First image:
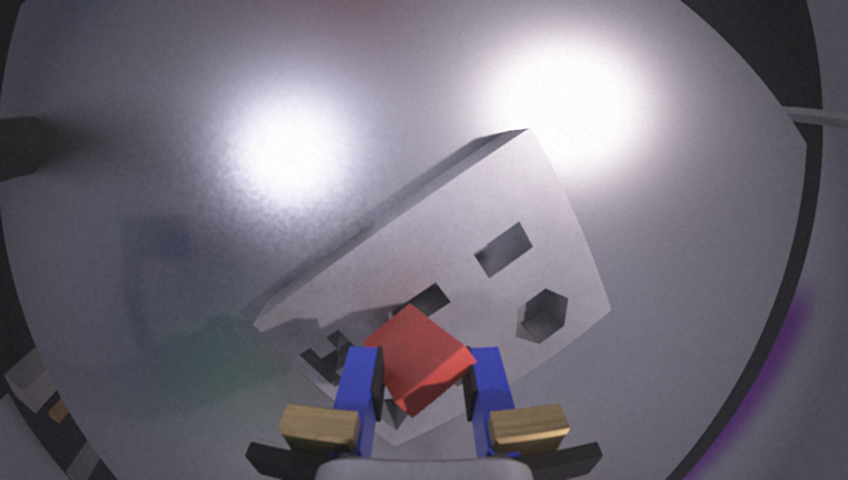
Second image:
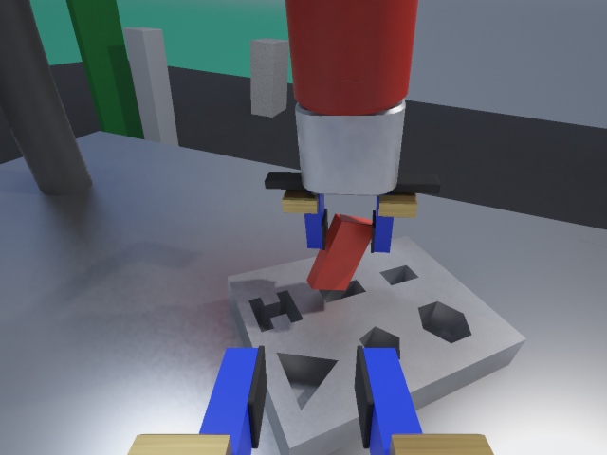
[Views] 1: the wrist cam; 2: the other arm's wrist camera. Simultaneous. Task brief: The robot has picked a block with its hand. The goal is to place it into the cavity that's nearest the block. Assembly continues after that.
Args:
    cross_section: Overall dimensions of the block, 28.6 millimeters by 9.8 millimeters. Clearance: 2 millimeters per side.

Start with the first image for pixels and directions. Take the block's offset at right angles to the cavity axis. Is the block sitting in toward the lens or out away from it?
out
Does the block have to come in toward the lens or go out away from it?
in
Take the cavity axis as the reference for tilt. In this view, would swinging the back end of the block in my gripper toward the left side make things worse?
No
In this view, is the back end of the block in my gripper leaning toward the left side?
No
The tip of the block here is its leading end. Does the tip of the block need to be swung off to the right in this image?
Yes.
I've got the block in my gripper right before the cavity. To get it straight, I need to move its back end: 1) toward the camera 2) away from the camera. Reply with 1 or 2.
2
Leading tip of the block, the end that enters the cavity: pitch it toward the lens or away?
Toward the lens
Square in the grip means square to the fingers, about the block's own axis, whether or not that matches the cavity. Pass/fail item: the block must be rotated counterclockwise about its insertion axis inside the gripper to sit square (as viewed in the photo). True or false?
False
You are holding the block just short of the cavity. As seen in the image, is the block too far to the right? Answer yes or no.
No
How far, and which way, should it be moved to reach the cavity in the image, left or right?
12.5 mm right
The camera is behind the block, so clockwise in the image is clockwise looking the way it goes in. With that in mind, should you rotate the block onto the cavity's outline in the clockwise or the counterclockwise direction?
Rotate it in the counterclockwise direction.
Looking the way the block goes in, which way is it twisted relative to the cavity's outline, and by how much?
Clockwise, 2°
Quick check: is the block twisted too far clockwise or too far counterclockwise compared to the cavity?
clockwise
